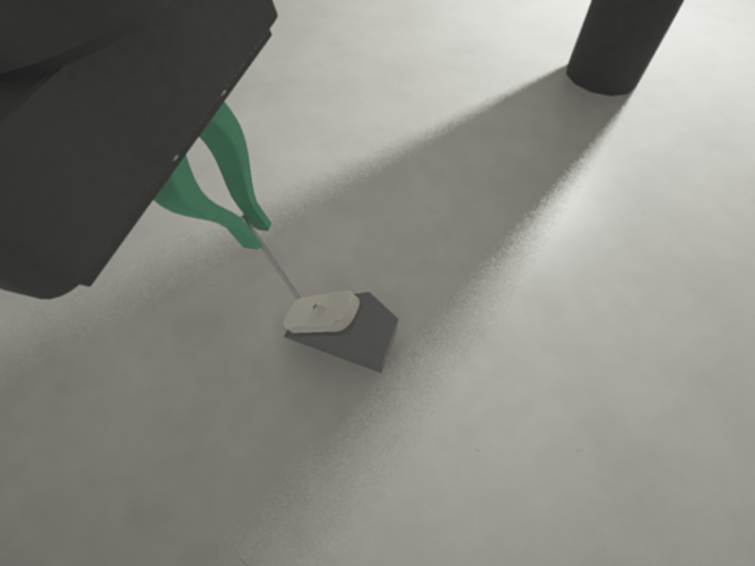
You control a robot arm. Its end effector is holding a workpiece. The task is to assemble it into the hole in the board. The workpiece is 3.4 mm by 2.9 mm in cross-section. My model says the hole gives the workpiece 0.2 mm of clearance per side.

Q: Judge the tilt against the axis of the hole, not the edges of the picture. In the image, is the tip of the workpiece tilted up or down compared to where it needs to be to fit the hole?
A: down

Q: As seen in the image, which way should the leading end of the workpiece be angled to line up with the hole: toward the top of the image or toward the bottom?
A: top
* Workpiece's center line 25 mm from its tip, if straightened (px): (262, 270)

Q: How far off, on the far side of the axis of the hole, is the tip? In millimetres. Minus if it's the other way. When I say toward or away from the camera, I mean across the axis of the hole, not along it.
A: 3.9

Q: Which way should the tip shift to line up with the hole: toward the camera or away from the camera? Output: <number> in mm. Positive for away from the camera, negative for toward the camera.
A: -3.9
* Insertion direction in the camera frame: [0.62, 0.59, 0.53]
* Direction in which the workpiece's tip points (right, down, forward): [0.50, 0.83, 0.27]
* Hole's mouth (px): (314, 307)
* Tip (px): (298, 298)

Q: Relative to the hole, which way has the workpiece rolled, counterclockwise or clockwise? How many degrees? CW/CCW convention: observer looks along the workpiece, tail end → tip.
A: Unclear from this view: probably between 38° clockwise and 36° counterclockwise. A closer look or another angle would help.
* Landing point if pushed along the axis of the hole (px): (310, 307)

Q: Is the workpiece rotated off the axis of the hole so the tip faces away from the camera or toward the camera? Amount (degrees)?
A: 13° toward

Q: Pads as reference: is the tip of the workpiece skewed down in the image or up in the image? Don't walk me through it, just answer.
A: Down
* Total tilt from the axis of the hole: 21°
